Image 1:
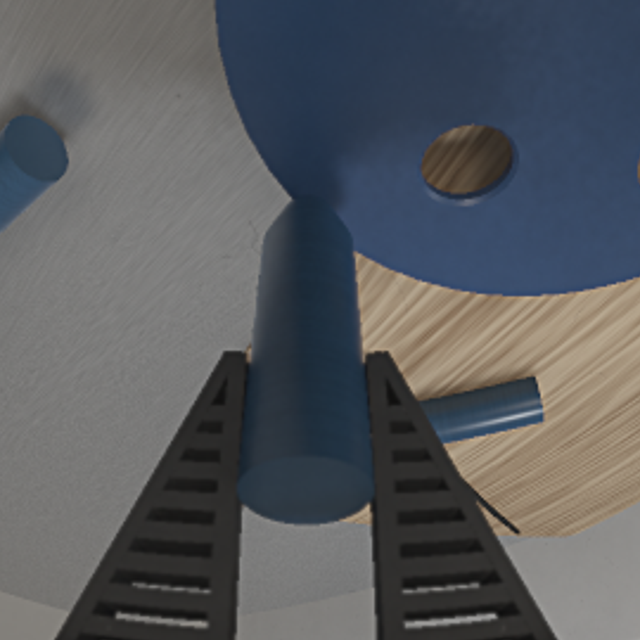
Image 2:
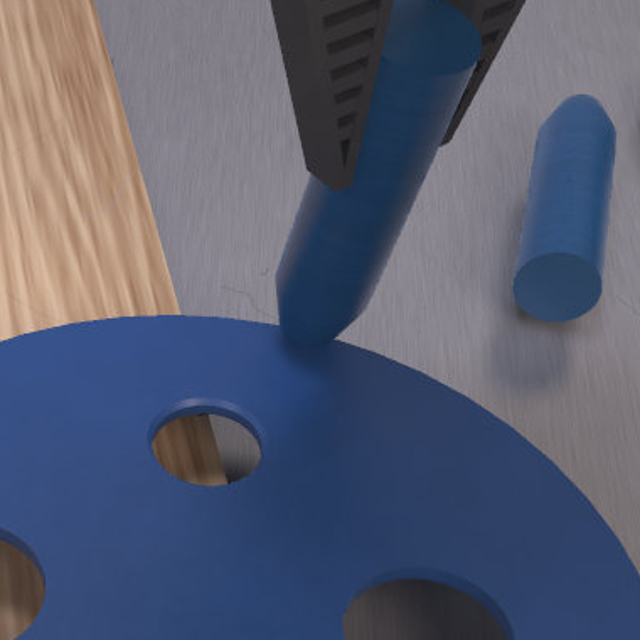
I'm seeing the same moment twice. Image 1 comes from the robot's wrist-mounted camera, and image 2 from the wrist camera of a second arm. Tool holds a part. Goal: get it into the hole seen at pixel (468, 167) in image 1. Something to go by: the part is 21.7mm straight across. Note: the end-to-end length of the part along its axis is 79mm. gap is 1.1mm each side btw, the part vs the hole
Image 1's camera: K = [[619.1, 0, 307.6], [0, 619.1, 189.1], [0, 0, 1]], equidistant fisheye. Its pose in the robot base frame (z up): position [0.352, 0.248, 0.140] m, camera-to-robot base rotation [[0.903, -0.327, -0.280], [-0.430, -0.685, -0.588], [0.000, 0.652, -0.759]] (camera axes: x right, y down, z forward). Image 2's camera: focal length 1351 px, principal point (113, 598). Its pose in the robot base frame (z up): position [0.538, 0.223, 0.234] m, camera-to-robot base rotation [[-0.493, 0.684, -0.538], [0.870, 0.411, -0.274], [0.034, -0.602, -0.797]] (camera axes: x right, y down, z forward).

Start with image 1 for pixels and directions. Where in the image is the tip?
(308, 218)

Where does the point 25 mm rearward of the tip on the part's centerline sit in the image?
(307, 280)

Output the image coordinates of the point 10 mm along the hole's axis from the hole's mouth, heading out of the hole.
(476, 193)

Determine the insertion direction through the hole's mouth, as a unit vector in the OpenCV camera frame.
[0.00, -0.65, 0.76]

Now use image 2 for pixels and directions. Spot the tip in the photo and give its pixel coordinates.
(307, 324)

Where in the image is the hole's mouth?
(207, 440)

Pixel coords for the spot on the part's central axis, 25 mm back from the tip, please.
(338, 247)

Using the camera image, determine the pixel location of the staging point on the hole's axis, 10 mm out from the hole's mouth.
(211, 407)

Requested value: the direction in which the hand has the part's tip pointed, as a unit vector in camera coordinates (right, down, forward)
[-0.14, 0.48, 0.87]

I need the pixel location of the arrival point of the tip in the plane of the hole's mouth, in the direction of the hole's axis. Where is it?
(306, 334)

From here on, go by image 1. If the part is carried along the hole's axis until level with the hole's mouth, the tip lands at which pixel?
(308, 210)

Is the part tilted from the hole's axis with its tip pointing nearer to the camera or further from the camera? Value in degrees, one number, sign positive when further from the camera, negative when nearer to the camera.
10

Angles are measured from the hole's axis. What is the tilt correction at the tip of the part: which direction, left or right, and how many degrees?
Right, 2°

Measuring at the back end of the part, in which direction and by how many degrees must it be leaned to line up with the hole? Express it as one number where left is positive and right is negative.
+2°

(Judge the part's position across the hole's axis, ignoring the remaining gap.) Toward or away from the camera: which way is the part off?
Away from the camera

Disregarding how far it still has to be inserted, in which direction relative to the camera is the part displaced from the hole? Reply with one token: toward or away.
away

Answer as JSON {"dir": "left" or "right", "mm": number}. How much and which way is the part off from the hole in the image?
{"dir": "left", "mm": 41.9}
